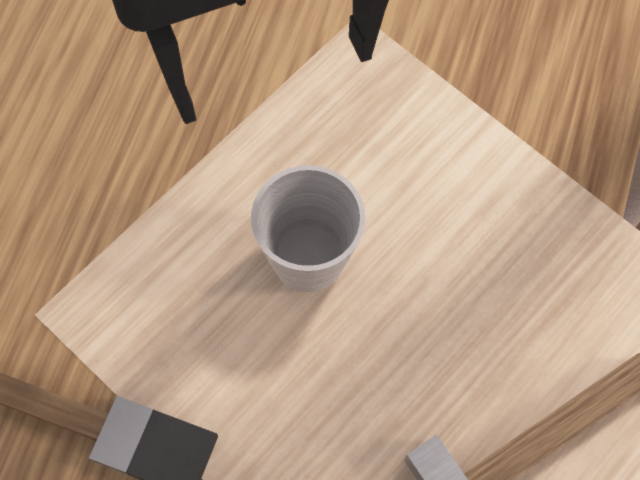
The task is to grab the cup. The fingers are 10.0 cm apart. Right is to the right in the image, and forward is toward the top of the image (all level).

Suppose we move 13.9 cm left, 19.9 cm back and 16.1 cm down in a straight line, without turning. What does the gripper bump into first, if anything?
The paintbrush
